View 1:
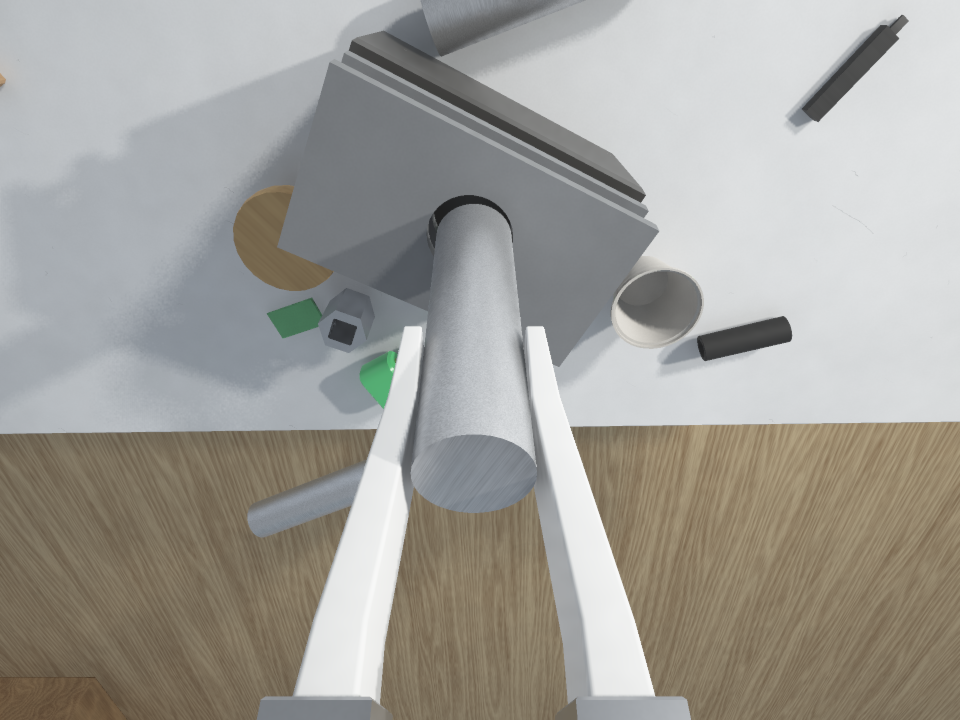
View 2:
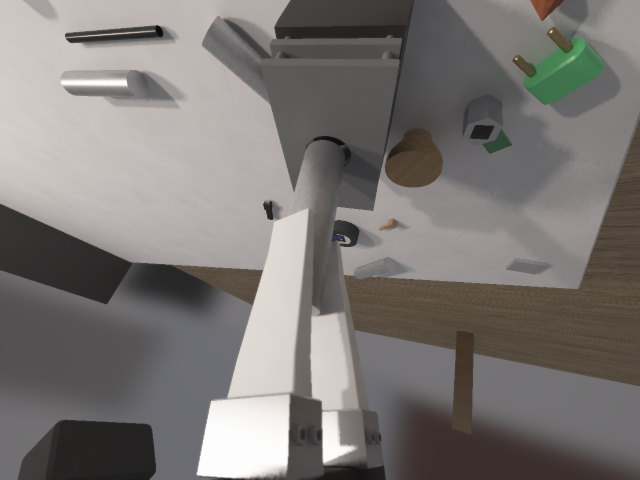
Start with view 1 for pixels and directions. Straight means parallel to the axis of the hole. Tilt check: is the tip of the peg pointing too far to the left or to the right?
left
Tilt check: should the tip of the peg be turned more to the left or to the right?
right
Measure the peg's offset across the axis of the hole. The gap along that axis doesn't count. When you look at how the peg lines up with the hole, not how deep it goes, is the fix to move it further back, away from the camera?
Yes
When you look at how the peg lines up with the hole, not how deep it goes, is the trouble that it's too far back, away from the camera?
No
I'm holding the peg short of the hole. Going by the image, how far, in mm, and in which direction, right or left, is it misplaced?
1.5 mm, right
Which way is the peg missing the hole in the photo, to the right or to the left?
It's missing it to the right.
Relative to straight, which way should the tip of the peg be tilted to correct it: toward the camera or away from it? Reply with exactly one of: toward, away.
away
